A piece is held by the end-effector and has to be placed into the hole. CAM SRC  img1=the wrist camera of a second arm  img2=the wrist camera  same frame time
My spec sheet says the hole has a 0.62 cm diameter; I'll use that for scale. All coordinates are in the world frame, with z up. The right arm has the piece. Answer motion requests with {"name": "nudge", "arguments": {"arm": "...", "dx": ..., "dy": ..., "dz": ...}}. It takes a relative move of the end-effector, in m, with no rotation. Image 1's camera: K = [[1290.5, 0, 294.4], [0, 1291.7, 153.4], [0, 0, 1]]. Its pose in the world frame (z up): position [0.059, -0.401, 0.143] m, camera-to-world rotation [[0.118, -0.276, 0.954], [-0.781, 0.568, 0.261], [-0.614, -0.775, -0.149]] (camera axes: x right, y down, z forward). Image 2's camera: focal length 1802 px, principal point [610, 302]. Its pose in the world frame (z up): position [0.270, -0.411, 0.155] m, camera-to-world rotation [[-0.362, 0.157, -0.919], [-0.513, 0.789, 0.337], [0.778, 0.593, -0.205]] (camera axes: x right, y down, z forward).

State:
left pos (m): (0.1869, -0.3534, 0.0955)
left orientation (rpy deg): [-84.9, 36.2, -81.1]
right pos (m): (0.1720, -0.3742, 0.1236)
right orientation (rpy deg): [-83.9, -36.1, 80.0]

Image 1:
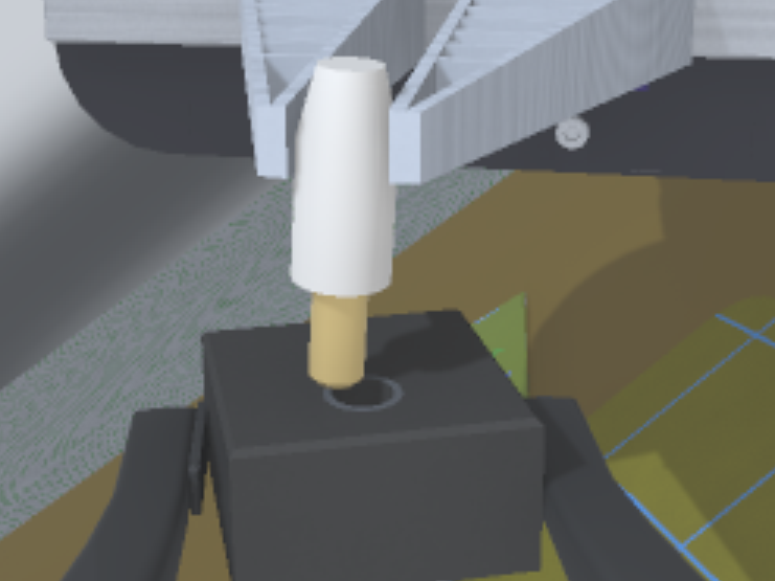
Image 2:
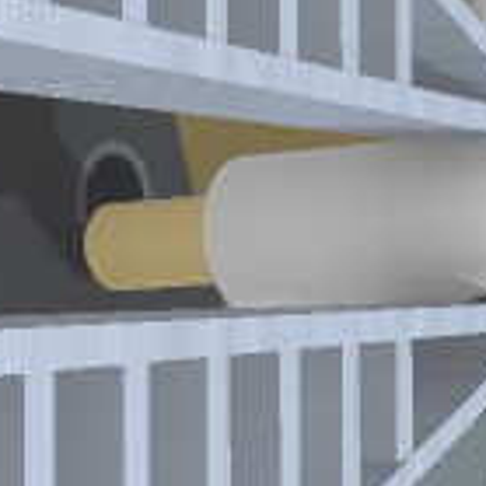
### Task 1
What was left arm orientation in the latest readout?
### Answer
[-84.9, 36.2, -81.1]

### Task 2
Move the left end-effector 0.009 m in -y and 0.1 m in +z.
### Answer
{"name": "nudge", "arguments": {"arm": "left", "dx": 0.0000, "dy": -0.0090, "dz": 0.1000}}
